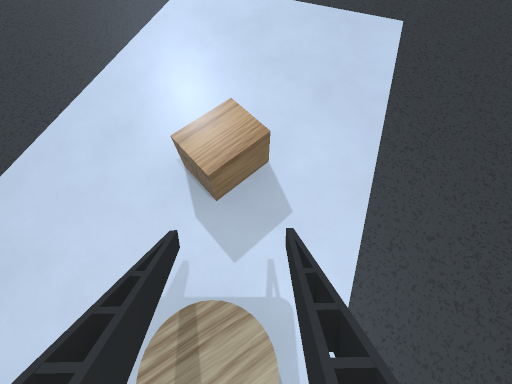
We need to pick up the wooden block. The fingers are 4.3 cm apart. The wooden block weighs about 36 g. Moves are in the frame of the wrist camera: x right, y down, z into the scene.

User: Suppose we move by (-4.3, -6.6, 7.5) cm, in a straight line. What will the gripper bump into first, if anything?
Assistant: The wooden block
